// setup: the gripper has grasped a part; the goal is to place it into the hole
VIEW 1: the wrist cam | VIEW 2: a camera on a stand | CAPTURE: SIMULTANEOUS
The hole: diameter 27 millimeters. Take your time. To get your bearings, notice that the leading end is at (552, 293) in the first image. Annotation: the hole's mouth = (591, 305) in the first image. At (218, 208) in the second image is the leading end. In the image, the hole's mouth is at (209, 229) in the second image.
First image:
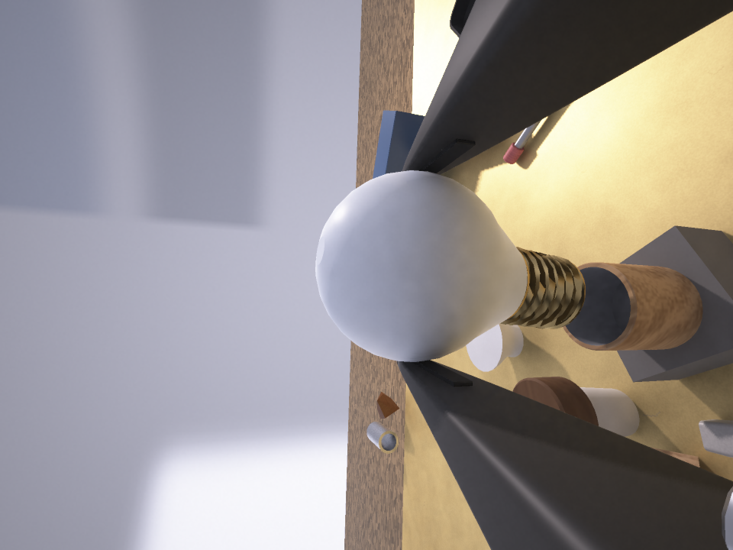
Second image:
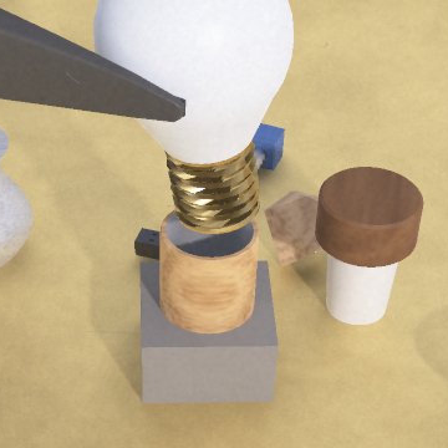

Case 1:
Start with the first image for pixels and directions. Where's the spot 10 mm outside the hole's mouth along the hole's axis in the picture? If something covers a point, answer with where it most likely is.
(568, 305)

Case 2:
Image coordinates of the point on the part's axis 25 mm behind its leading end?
(496, 283)

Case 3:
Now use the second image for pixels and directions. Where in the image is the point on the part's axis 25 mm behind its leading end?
(208, 138)

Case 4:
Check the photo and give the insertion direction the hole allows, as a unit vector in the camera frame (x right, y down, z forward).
[-0.04, 0.69, 0.72]

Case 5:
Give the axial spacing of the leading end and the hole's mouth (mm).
12.1 mm

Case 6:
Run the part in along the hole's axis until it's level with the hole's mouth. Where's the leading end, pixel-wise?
(217, 241)

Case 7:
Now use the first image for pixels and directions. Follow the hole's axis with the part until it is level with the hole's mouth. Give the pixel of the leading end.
(579, 294)

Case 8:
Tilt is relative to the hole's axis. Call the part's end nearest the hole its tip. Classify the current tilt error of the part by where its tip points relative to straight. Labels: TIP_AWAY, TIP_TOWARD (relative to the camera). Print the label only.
TIP_AWAY

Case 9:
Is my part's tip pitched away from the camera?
Yes.

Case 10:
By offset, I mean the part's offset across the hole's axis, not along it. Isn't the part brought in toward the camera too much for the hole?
No

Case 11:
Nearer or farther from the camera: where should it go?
nearer

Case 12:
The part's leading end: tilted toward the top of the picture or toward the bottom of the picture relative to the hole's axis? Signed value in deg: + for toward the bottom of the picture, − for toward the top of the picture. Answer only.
6

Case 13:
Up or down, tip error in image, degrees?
Down 6°

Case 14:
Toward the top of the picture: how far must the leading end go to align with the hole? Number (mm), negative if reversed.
-3.9
